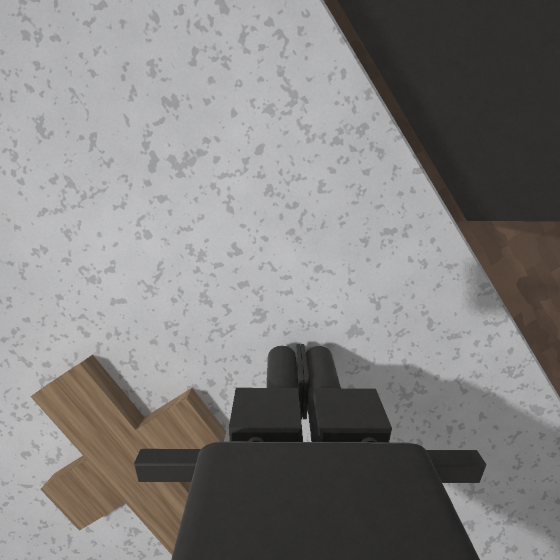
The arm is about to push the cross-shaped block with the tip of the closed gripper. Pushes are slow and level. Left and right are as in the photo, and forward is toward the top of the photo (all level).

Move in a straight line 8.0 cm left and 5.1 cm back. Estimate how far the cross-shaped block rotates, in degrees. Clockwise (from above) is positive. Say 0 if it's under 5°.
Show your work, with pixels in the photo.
The push goes from (299, 362) to (139, 458).
In the photo, it goes mostly left.
The center of mass is at (135, 459).
The push's line passes through the center of mass.
Pushing left, through the center of mass, slides it with almost no turn.
Answer: 0
